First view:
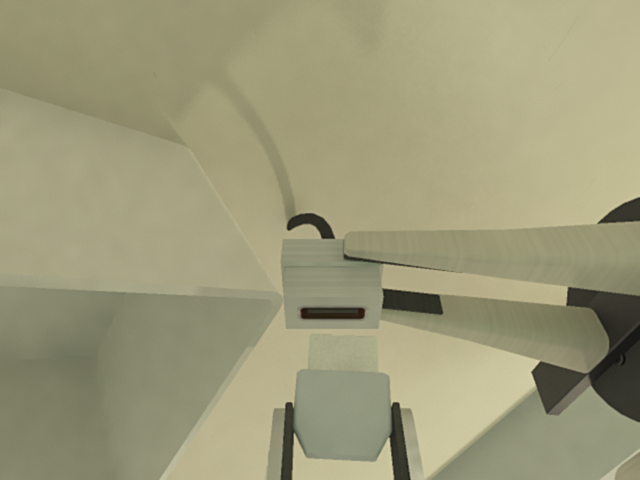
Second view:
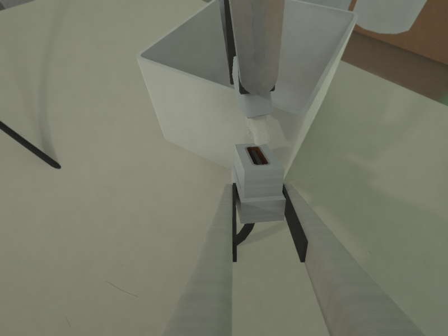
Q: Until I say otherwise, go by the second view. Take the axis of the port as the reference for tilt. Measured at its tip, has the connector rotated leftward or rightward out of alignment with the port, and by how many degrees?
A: Rightward, 10.9°

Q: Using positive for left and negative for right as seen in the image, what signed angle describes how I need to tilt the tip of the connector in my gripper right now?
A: 10.9°

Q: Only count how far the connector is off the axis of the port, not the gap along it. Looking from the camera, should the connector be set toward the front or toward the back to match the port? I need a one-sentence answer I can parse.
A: It should be set toward the back.

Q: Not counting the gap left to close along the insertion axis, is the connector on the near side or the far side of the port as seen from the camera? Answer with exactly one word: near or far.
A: near
